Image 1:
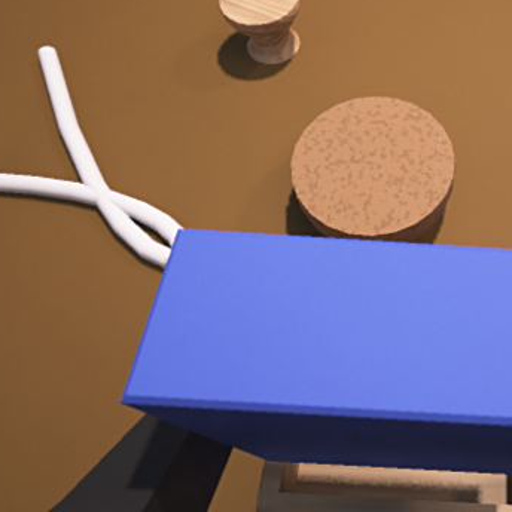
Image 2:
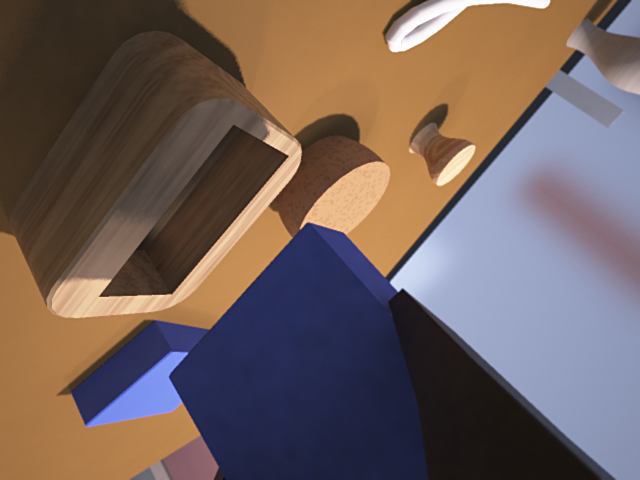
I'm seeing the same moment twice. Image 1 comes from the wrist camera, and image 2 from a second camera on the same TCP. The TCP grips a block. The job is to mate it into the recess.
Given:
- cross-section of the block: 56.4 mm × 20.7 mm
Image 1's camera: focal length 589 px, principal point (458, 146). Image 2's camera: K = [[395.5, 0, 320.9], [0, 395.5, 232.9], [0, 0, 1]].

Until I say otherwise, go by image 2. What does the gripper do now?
It's lined up and straight, so guide it straight in.
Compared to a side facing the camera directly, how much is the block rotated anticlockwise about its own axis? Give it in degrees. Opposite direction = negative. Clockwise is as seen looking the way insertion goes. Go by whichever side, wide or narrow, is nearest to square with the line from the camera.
29
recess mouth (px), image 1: (407, 440)
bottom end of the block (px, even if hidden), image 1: (405, 416)
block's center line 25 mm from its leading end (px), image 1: (402, 397)
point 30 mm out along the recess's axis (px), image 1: (404, 424)
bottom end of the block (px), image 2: (256, 300)
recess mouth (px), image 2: (197, 223)
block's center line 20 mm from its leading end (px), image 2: (300, 361)
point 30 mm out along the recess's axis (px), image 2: (253, 300)
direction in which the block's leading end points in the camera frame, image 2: [-0.61, -0.69, 0.38]
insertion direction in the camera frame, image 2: [-0.61, -0.69, 0.38]
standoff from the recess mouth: 30.1 mm
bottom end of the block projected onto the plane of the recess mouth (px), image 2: (201, 224)
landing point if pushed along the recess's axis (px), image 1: (408, 433)
